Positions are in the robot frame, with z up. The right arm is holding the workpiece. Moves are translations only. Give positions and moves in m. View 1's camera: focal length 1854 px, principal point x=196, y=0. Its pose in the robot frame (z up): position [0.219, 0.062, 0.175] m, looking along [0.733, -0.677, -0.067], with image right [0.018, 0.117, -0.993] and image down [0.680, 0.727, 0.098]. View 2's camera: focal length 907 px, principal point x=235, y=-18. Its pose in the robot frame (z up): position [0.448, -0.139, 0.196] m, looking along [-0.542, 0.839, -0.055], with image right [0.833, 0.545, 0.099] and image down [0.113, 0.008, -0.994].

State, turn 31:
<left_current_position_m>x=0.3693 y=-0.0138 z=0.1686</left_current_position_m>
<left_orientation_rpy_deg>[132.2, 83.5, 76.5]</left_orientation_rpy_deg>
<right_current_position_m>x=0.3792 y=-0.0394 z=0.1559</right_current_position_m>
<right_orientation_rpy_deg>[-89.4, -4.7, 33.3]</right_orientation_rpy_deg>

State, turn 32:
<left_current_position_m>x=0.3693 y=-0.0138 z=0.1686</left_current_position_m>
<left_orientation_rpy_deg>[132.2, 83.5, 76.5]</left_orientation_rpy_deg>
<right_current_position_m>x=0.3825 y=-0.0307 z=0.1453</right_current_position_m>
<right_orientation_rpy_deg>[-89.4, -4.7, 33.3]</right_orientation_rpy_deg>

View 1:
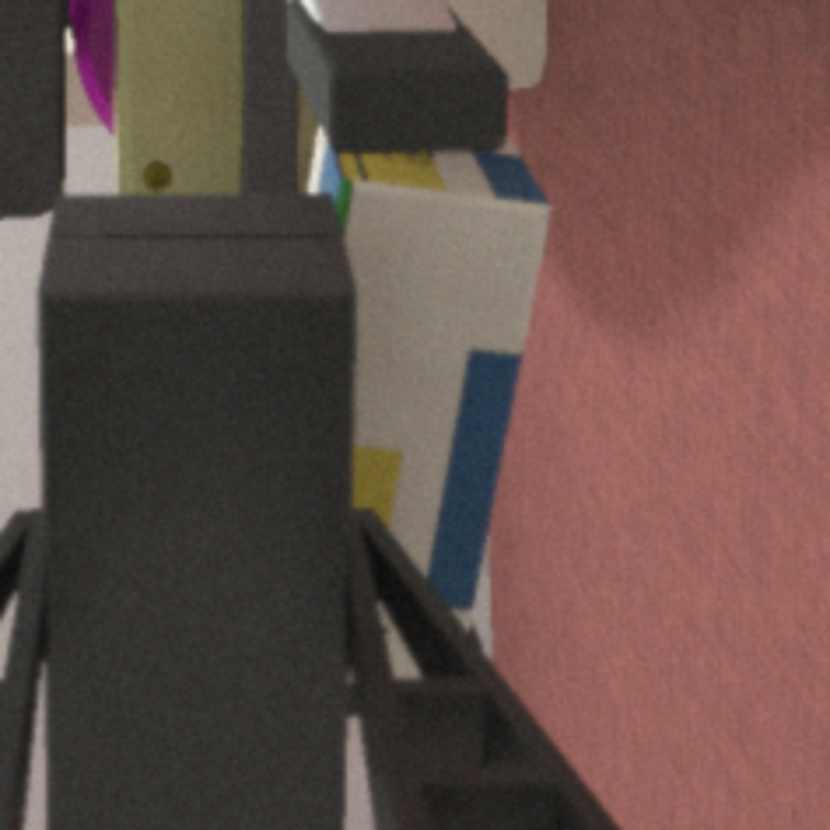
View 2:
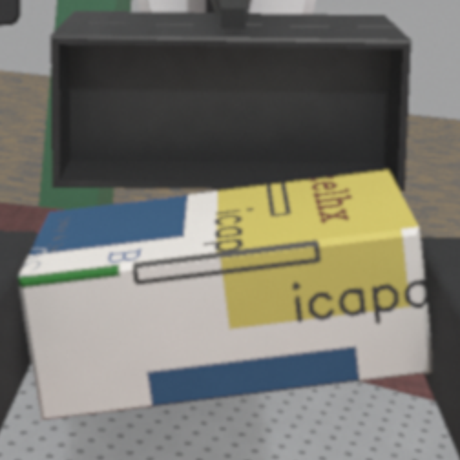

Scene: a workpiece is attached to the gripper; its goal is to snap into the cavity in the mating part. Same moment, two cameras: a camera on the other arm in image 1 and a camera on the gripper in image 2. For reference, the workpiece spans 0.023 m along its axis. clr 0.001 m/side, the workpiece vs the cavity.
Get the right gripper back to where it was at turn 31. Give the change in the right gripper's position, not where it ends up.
x=-0.0033 y=-0.0087 z=0.0106
